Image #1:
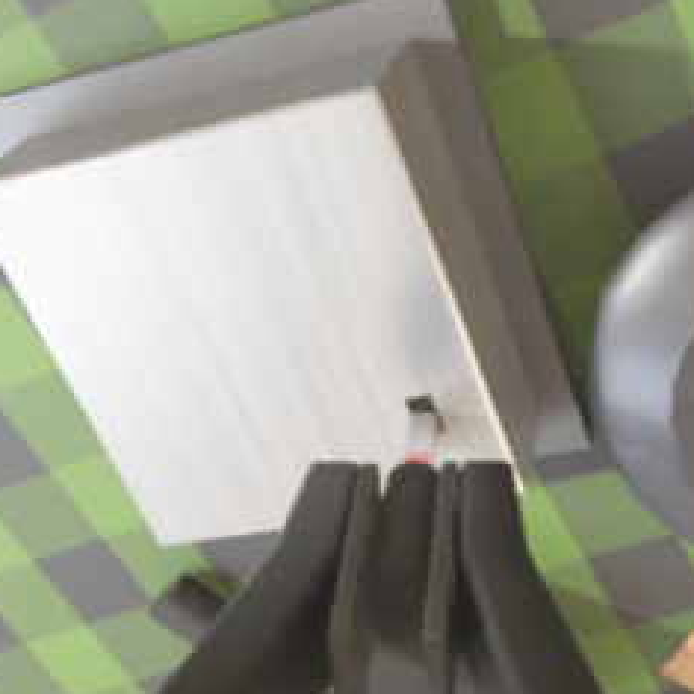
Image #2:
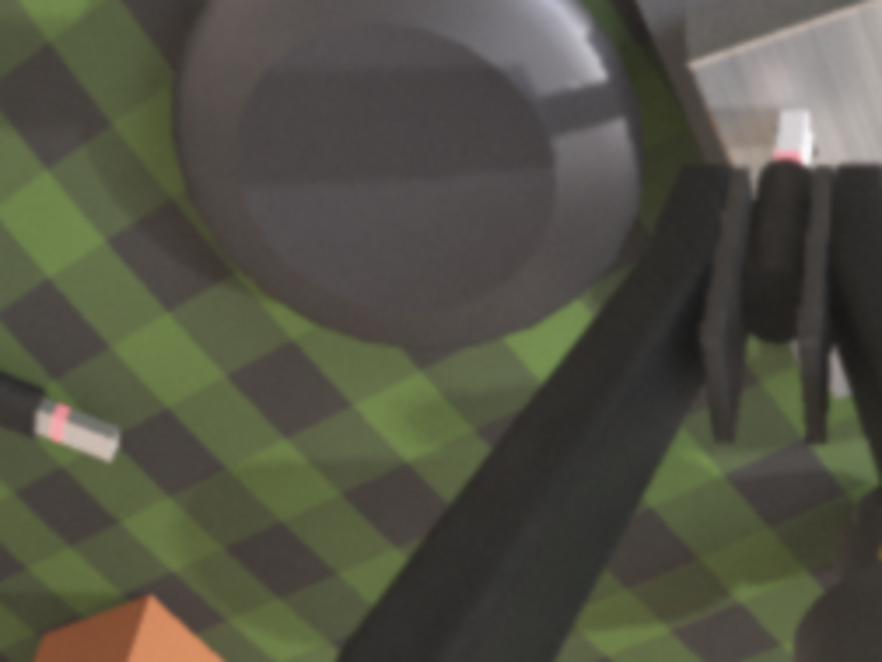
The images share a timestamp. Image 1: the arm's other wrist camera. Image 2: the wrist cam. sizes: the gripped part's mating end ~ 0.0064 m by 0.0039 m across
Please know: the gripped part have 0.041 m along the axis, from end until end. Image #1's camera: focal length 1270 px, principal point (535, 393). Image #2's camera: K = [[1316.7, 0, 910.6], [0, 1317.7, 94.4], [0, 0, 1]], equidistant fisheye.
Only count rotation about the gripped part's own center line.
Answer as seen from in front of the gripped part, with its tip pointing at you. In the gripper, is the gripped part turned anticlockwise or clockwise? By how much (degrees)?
0°
